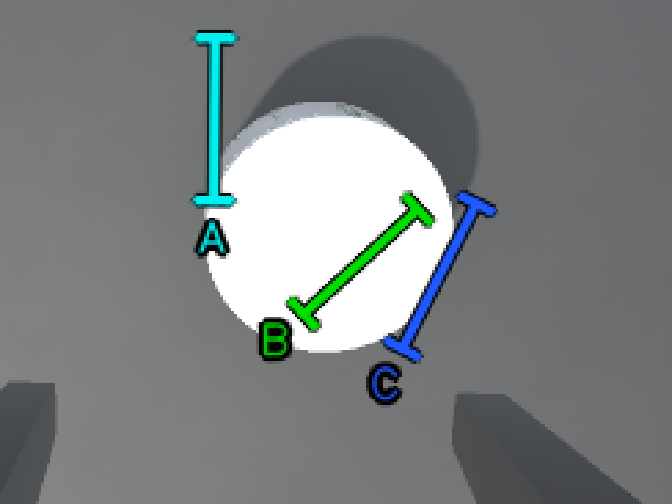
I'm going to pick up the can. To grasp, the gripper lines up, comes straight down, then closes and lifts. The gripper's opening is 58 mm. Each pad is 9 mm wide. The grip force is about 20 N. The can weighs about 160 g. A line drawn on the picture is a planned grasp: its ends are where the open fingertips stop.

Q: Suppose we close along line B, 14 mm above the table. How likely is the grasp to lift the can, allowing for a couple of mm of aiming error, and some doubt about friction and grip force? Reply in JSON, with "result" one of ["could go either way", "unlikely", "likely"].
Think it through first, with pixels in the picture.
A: Open fingertips: [303, 314] and [417, 209]
Way in: a finger hits the can at [302, 330].
Answer: {"result": "unlikely"}
